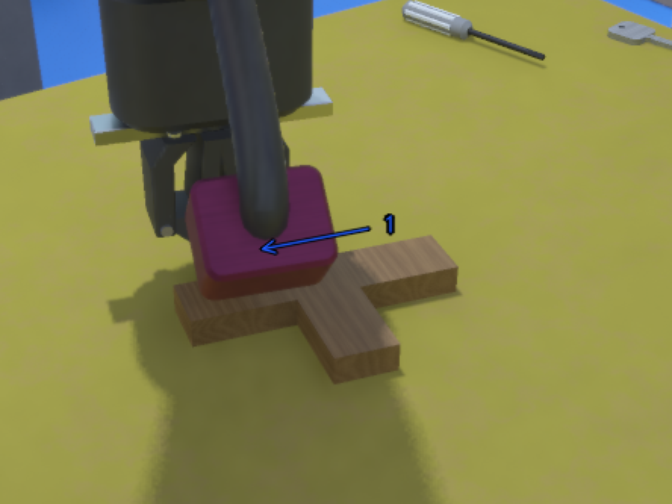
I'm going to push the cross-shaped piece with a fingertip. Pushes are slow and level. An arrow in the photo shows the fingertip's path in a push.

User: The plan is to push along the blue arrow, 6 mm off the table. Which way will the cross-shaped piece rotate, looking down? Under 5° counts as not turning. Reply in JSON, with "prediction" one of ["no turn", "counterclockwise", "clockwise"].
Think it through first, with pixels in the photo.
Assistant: The push goes from (368, 228) to (262, 248).
In the photo, it goes mostly left.
The center of mass is at (317, 288).
The push's line passes above the center of mass.
Pushing left, above the center of mass, turns it counterclockwise.
Answer: {"prediction": "counterclockwise"}
